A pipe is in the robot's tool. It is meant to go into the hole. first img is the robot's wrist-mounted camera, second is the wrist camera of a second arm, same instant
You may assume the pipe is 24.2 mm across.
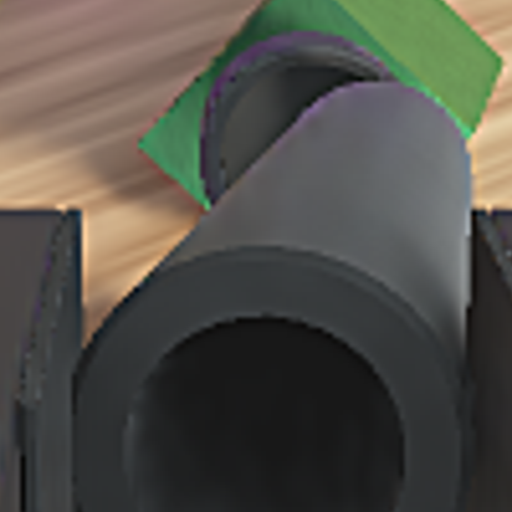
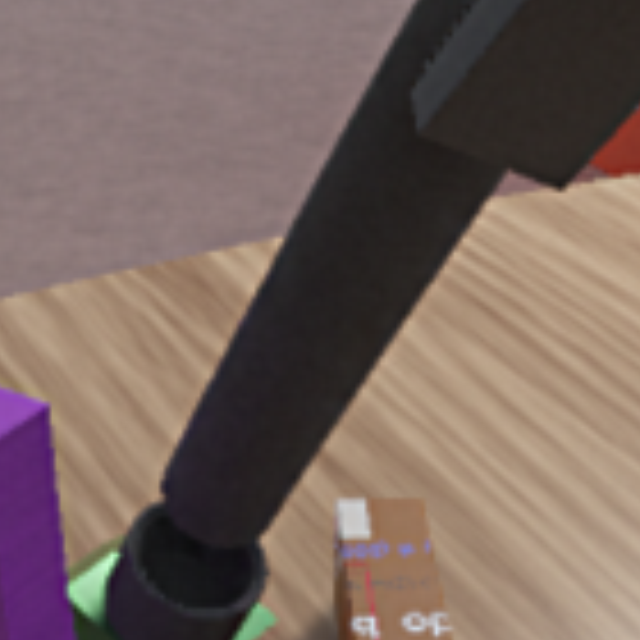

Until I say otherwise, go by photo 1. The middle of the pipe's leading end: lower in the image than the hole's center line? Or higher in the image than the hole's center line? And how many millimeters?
Lower, 0.8 mm
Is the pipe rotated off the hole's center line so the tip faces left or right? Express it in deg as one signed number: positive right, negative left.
8
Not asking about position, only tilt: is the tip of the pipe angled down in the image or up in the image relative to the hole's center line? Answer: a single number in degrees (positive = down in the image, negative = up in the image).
2
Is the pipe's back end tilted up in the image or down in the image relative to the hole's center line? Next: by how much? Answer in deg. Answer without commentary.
Up, 2°
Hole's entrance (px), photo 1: (313, 158)
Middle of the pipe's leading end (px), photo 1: (376, 176)
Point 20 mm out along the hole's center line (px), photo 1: (322, 182)
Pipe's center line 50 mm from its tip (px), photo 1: (353, 234)
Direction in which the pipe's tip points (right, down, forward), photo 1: [0.06, -0.18, 0.98]
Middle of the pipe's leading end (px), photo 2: (219, 494)
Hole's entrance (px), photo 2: (198, 555)
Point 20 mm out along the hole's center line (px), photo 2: (231, 495)
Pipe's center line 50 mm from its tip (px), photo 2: (303, 350)
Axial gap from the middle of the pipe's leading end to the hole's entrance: 11.3 mm
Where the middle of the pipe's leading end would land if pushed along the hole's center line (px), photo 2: (201, 527)
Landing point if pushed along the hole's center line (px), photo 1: (369, 163)
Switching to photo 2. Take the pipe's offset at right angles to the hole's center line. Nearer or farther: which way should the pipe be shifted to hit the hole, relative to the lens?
Nearer
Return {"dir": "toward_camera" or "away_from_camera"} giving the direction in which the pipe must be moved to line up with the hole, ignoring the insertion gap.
{"dir": "toward_camera"}
